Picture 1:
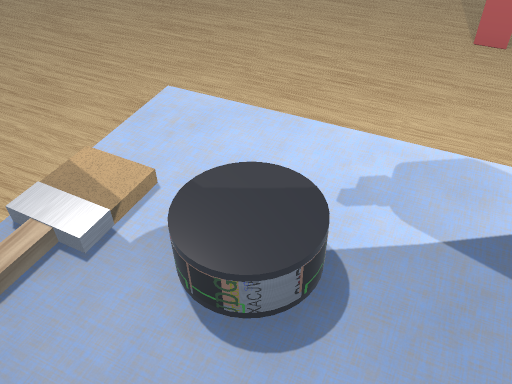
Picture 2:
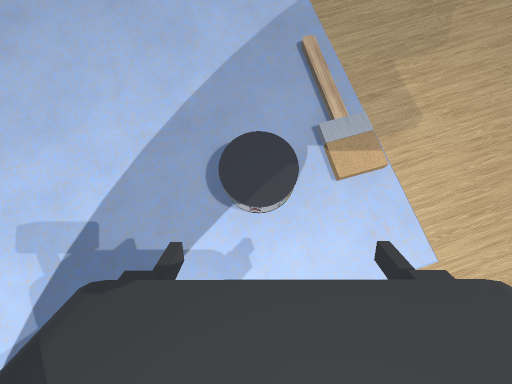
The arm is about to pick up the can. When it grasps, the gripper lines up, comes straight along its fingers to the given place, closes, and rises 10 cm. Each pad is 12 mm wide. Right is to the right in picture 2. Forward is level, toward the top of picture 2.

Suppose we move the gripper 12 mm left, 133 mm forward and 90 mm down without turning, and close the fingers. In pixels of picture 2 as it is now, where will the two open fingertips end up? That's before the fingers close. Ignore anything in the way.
(206, 124) and (311, 123)

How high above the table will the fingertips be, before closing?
53 mm

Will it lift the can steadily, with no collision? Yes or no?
No
